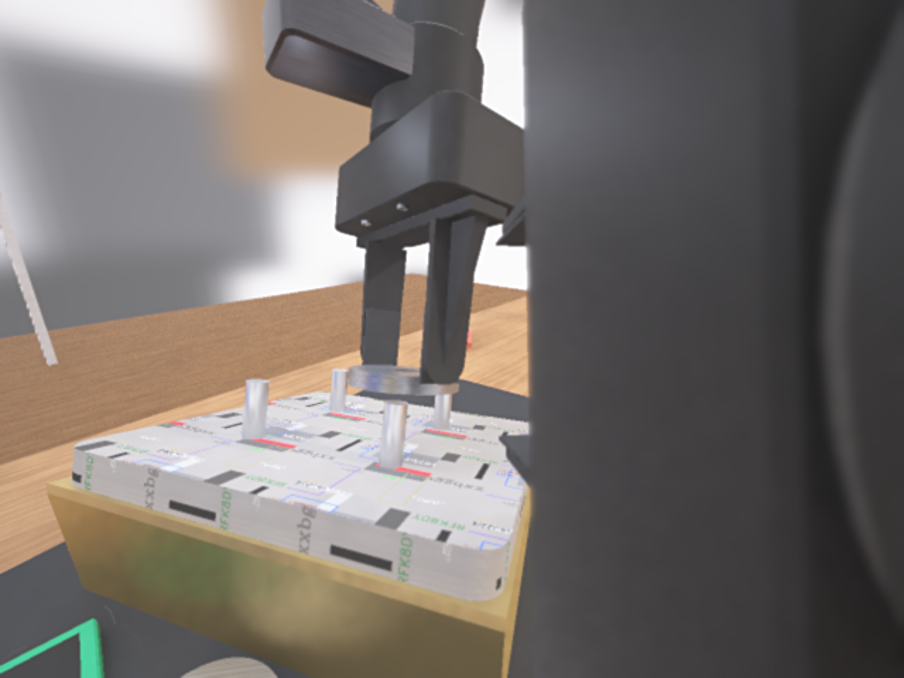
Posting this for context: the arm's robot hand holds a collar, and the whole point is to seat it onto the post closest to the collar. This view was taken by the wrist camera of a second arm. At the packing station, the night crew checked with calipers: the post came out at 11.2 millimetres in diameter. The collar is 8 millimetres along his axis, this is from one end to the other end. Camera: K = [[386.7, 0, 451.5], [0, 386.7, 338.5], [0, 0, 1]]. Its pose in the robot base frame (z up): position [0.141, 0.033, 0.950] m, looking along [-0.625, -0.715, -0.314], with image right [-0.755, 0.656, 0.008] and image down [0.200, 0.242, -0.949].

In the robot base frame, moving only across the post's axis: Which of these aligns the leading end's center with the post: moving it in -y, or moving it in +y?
+y
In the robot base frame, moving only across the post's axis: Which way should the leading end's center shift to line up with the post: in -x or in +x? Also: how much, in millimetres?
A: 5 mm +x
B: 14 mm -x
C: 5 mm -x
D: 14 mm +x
A
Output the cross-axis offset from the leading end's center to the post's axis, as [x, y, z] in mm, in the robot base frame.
[5.2, 2.6, 1.8]
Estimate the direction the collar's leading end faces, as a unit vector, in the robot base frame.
[0.26, 0.19, -0.95]
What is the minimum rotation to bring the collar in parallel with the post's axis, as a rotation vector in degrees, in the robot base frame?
[-2, 0, 0]
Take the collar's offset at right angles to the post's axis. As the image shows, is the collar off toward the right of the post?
Yes
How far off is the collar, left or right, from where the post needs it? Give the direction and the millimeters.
3 mm right
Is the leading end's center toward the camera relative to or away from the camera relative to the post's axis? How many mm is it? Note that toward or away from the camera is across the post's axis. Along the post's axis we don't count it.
Hard to tell from this view: probably between 5 mm toward and 9 mm away. I'd look again from closer, or from another side.
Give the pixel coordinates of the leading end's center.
[403, 386]
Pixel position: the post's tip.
[396, 402]
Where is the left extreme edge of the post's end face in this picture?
[384, 401]
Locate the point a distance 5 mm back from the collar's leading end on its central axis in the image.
[404, 376]
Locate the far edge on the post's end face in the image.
[396, 400]
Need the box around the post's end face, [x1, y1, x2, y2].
[384, 400, 408, 405]
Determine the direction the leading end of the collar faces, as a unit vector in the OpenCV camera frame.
[-0.08, 1.00, 0.00]
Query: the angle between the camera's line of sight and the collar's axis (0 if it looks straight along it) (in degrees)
82.8
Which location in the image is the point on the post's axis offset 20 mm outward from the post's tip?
[400, 360]
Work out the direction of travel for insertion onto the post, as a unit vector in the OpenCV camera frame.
[-0.10, 1.00, 0.02]
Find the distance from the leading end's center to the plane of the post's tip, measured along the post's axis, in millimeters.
7
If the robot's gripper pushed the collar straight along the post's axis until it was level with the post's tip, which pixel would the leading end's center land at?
[402, 400]
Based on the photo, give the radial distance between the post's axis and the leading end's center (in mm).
6
